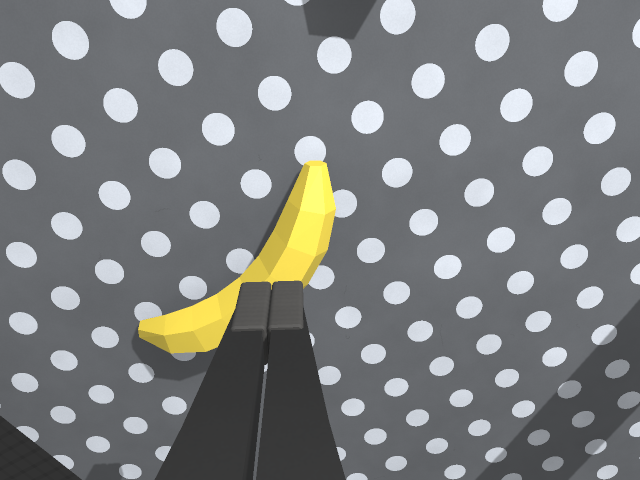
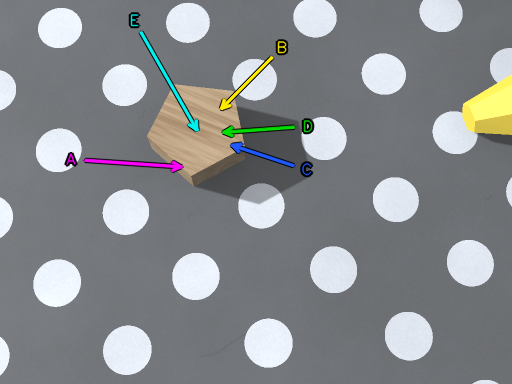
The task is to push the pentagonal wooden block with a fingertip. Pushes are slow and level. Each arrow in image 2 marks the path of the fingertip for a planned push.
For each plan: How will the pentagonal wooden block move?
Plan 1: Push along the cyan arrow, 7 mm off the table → It slides along with almost no turn.
